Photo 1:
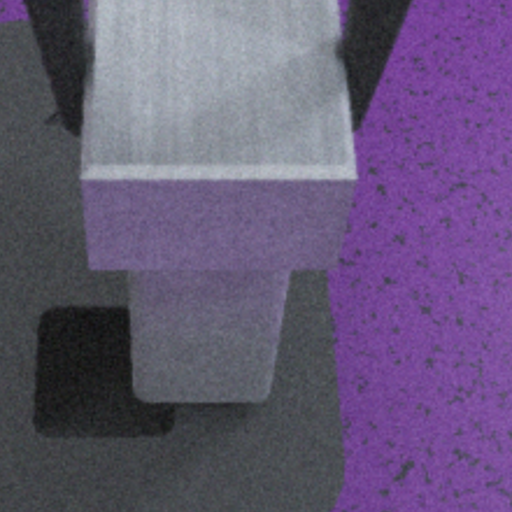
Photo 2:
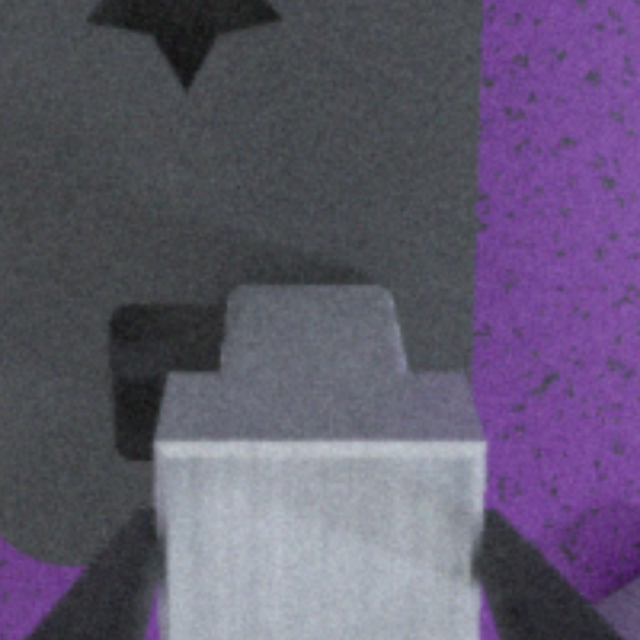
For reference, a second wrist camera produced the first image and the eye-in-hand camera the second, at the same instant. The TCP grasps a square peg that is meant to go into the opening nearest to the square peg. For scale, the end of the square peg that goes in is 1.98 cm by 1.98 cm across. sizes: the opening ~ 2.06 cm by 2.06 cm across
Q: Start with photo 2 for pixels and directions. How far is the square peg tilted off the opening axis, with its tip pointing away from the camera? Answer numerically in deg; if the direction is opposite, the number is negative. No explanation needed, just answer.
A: 1
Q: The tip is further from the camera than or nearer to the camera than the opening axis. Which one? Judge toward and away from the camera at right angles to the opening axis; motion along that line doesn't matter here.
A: Nearer
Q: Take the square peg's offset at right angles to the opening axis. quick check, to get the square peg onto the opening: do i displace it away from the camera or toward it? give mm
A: away from the camera, 4 mm
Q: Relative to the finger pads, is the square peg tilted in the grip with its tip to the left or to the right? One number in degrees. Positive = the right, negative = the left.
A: 0
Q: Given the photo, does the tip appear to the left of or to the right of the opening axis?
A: Right
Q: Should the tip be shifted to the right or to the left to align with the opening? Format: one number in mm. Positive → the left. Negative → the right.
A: 14
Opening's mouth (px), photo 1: (105, 369)
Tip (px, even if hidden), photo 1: (200, 340)
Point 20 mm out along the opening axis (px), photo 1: (100, 309)
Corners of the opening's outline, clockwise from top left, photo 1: (38, 306), (173, 305), (175, 436), (31, 437)
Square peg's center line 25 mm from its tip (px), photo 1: (205, 256)
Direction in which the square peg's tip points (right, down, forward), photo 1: [0.00, 0.60, 0.80]
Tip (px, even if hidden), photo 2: (309, 362)
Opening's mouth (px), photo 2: (195, 383)
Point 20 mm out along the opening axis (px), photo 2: (186, 442)
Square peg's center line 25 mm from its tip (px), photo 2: (312, 432)
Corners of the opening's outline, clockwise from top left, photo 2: (108, 304), (277, 302), (279, 459), (115, 461)
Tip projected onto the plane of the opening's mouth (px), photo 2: (309, 356)
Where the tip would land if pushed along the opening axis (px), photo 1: (200, 347)
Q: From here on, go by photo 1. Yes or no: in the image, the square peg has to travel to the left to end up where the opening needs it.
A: Yes
